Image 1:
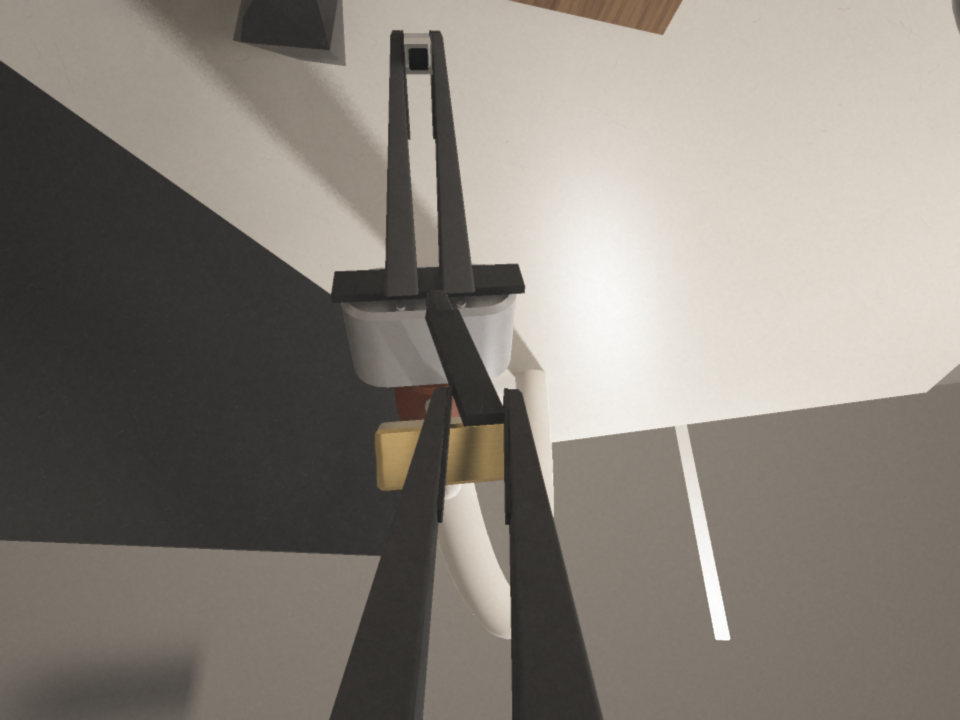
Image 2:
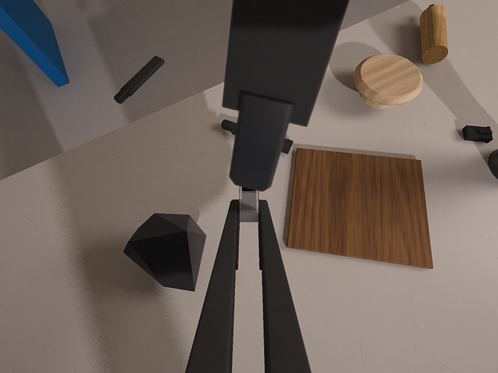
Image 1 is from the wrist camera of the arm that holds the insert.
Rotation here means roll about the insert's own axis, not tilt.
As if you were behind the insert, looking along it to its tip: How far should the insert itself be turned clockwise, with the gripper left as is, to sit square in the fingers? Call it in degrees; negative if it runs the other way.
-10
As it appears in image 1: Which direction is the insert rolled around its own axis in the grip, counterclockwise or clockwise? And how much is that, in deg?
10° clockwise
